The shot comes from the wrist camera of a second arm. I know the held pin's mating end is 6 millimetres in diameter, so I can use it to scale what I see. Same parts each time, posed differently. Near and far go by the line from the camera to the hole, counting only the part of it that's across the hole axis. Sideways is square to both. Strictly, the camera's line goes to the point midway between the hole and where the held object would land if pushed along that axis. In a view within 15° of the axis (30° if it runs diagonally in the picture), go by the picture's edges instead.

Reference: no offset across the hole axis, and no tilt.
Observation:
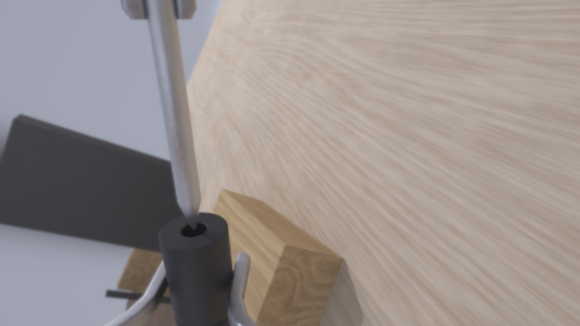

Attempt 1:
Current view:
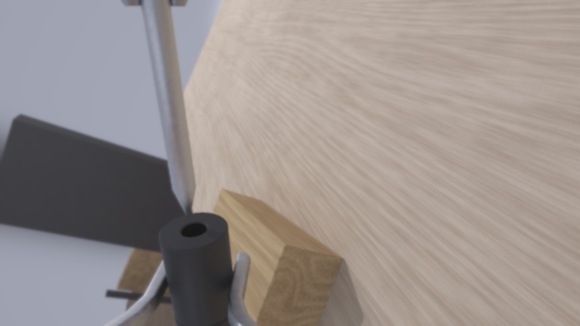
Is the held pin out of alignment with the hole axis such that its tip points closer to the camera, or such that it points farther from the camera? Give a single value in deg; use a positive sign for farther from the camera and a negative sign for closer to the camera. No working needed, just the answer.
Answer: 0
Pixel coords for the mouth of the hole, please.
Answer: [194, 229]
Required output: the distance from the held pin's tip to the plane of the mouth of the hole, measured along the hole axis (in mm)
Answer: 3 mm

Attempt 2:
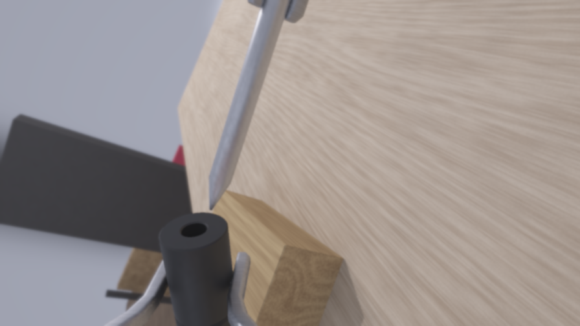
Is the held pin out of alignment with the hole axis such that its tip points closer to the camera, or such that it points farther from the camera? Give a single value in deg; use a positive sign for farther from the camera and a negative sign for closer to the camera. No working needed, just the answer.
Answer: -2
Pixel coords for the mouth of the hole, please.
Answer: [194, 229]
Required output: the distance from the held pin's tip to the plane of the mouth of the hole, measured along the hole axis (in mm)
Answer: 5 mm

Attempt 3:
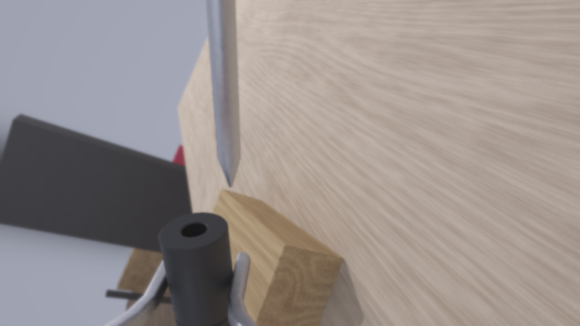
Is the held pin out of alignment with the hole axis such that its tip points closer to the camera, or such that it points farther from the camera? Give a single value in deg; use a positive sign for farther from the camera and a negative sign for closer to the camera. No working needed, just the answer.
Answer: +7
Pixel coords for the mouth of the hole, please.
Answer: [194, 229]
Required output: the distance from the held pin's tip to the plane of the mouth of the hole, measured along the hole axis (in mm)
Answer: 11 mm

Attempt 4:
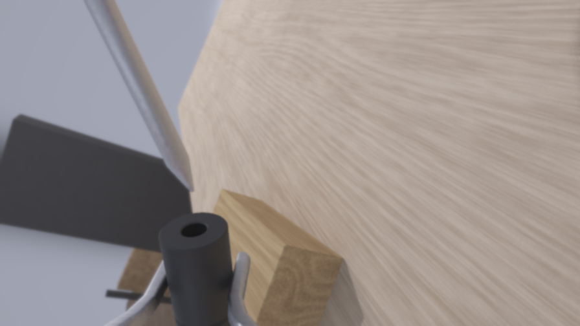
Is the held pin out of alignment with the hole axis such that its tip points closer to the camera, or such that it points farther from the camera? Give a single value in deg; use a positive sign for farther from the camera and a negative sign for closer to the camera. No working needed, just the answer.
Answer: -10
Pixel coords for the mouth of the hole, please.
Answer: [194, 229]
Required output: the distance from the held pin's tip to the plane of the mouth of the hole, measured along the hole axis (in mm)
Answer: 11 mm

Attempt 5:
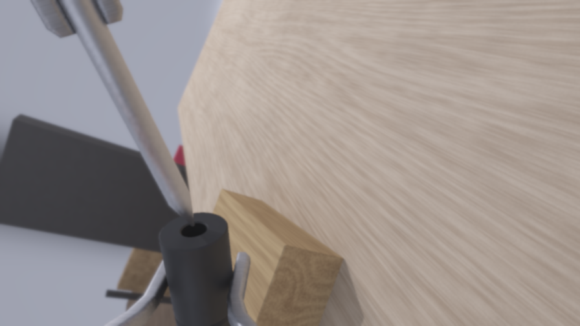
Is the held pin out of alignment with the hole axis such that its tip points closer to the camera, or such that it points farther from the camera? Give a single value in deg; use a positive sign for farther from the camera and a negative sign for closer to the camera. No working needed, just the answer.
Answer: 0
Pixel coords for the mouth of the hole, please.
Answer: [194, 229]
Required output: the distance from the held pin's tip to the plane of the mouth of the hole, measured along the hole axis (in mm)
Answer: 0 mm

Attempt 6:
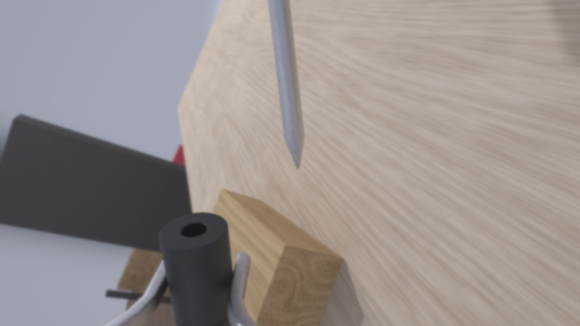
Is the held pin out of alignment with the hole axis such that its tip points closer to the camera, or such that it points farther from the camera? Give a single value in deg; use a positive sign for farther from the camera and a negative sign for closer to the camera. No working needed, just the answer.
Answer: -16
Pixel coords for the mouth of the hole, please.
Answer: [194, 229]
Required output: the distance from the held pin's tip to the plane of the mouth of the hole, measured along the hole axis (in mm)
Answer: 12 mm

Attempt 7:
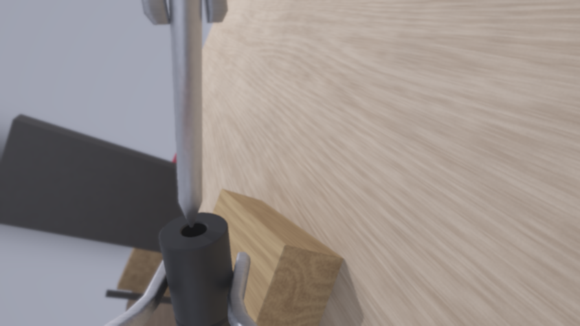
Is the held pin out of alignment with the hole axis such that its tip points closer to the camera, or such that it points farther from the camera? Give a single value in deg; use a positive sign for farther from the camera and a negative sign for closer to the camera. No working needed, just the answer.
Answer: +11
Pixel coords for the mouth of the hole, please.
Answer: [194, 229]
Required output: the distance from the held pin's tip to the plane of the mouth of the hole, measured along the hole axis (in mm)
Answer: 0 mm
